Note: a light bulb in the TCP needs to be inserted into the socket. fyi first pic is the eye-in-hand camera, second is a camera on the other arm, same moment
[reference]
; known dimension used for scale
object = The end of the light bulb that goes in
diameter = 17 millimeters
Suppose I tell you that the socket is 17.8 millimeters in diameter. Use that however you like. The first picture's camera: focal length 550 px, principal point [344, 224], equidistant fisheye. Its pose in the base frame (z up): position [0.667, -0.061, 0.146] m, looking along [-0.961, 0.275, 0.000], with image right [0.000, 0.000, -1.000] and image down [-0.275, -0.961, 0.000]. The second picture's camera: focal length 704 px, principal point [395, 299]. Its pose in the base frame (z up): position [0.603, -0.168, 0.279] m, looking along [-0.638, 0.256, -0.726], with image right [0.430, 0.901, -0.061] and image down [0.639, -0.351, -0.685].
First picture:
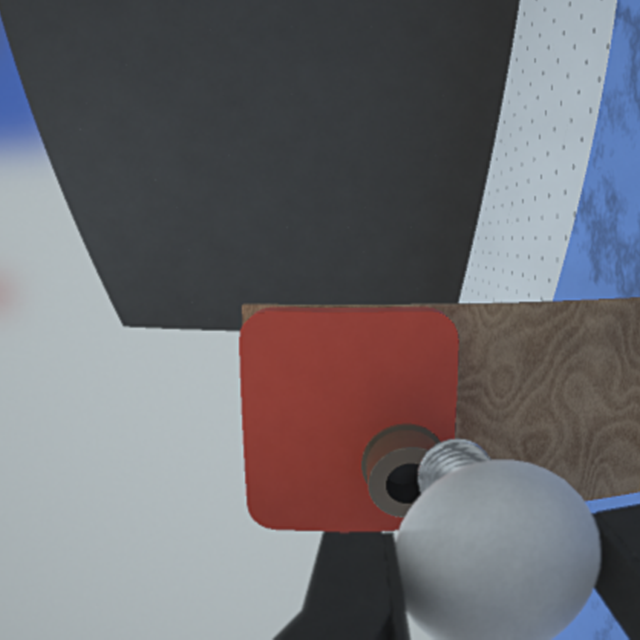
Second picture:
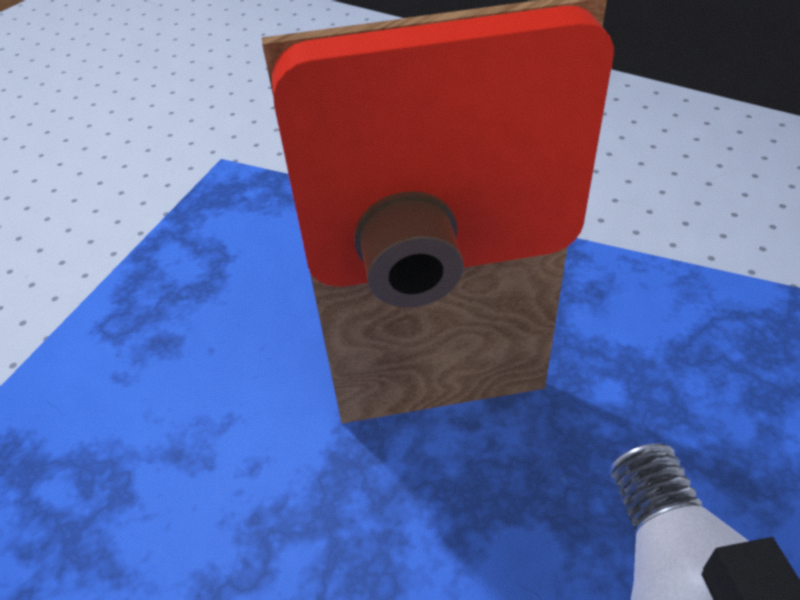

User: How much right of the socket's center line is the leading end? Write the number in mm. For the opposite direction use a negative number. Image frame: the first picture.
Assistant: 13.0

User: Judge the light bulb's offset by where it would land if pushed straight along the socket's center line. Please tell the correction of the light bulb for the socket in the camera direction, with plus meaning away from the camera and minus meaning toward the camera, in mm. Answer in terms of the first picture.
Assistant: +40.3 mm

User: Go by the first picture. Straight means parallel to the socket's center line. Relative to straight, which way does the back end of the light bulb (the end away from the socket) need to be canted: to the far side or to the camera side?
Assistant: Far side
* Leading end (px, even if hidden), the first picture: [453, 471]
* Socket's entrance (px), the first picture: [409, 483]
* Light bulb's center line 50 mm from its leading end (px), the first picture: [517, 601]
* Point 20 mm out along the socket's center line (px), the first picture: [415, 509]
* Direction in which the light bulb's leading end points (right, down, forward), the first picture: [-0.01, 0.02, 1.00]
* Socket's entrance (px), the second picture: [416, 274]
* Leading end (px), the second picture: [640, 461]
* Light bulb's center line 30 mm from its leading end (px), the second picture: [699, 580]
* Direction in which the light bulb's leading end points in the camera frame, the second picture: [-0.19, -0.71, 0.68]
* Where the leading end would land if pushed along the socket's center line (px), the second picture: [545, 254]
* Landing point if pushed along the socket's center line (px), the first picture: [413, 378]
